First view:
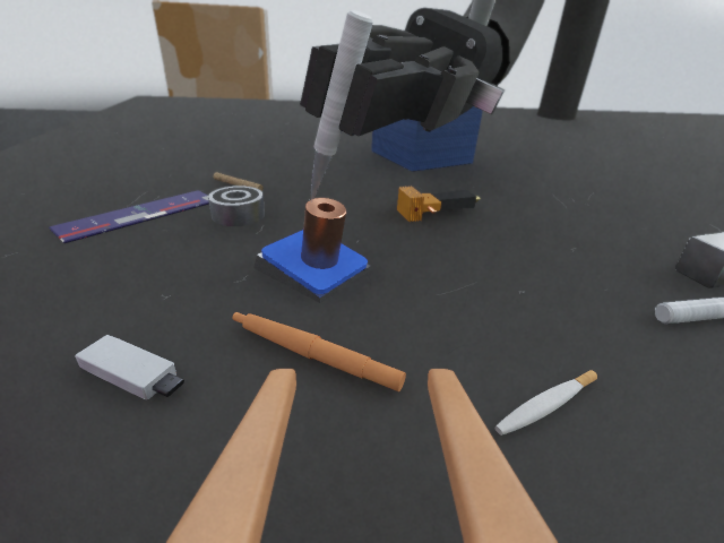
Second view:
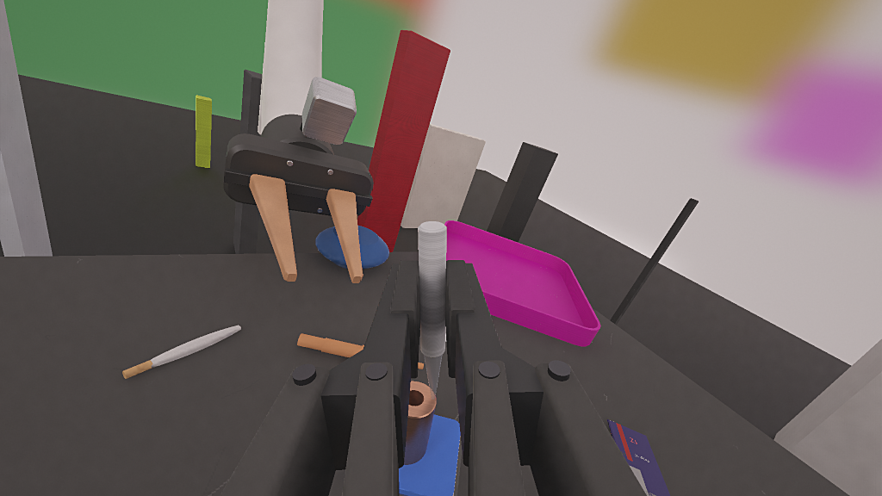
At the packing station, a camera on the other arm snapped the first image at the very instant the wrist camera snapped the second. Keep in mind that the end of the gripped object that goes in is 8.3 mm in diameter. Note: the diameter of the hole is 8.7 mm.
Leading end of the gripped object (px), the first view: (311, 201)
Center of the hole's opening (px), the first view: (326, 207)
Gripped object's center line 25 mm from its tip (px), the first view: (323, 155)
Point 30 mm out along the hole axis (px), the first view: (333, 147)
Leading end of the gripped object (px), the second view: (433, 398)
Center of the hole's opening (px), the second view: (414, 397)
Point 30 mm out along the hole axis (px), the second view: (423, 344)
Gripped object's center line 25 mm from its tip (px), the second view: (433, 354)
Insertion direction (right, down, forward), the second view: [-0.16, 0.91, 0.38]
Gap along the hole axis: 0.3 mm
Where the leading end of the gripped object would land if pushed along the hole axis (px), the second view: (433, 398)
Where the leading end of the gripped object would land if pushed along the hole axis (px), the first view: (311, 201)
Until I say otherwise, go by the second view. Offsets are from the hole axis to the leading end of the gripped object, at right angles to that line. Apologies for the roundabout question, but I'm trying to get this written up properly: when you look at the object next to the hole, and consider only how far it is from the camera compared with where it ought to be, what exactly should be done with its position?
Move it closer to the camera
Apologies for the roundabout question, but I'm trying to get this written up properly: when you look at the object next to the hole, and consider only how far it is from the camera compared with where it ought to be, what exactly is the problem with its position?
It's too far from the camera
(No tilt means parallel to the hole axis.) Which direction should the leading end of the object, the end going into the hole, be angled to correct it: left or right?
left
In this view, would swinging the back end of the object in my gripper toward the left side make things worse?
Yes
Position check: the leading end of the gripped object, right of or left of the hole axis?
Right
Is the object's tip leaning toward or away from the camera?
It's leaning away from the camera.
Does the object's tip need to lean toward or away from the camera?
It needs to lean toward the camera.
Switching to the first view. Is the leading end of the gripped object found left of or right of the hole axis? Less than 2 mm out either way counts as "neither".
Left
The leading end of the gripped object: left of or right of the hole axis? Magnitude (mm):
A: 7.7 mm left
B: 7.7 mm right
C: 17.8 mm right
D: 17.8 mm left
A
